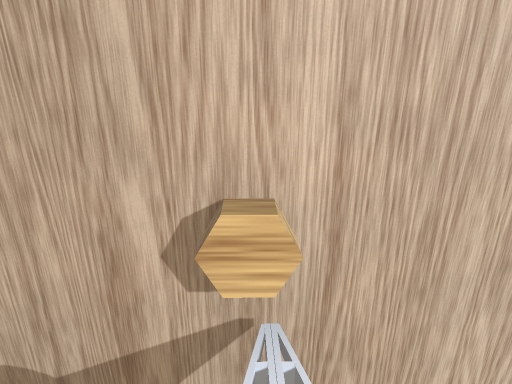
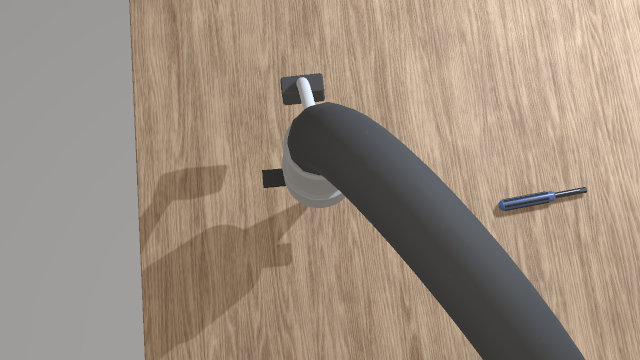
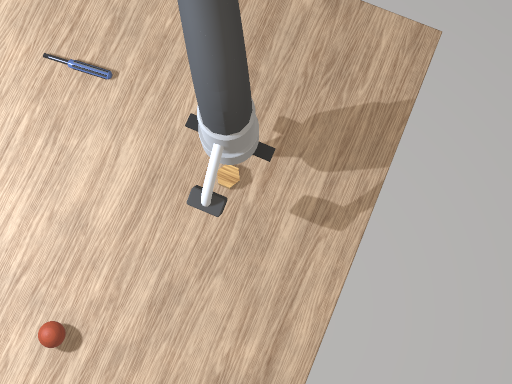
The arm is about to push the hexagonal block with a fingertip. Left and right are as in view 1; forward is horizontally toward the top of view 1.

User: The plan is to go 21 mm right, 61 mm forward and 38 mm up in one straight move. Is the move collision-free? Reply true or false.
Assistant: true
